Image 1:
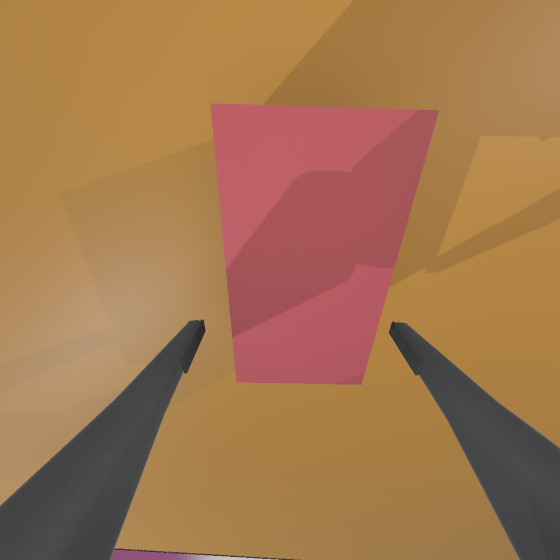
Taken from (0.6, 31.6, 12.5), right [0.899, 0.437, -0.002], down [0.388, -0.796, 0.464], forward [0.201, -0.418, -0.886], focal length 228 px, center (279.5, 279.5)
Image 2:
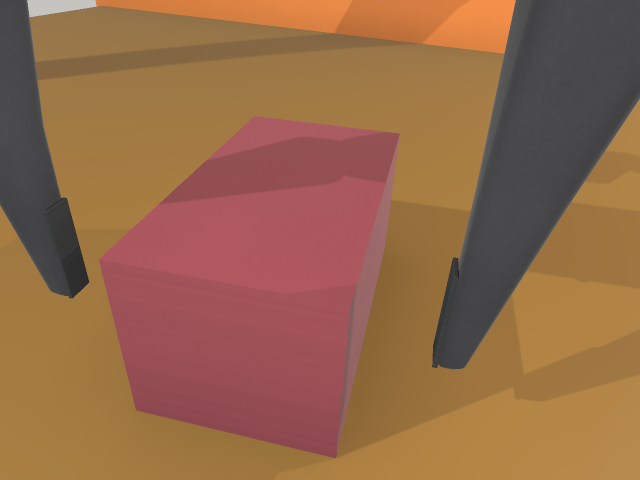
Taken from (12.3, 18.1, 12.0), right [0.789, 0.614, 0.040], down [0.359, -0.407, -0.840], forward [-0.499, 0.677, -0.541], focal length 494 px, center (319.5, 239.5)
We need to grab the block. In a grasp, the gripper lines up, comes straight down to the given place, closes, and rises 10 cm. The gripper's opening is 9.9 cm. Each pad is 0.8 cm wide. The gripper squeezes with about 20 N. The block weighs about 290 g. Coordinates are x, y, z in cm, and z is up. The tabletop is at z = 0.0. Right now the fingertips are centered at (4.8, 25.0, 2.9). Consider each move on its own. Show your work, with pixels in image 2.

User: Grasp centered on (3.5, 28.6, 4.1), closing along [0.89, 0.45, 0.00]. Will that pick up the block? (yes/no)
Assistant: Open fingertips: (150, 195) and (453, 236)
Their height above the table: 4.1 cm
Way in: clear.
The fingers overlap it by 1.2 cm from their tips.
Width at the pads: 5.8 cm
Once gripped, the pads press on it head-on.
Weight: about 290 g
Center of mass: (286, 252), 0.0 cm horizontally from the middle of where it's gripped
The pads can hold that.
Answer: yes

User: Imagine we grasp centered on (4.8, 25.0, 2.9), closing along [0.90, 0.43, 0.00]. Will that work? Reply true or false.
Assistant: Open fingertips: (81, 290) and (432, 356)
Their height above the table: 2.9 cm
Way in: clear.
The fingers overlap it by 2.4 cm from their tips.
Width at the pads: 5.8 cm
Once gripped, the pads press on it head-on.
Weight: about 290 g
Center of mass: (286, 252), 3.8 cm horizontally from the middle of where it's gripped
The pads can hold that.
Answer: true

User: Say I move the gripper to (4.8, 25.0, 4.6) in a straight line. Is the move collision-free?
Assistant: Path of the gripper's tip: (246, 321) to (243, 270)
Height above the table: 2.9 cm to 4.6 cm
Nothing is in the way.
Answer: Yes.
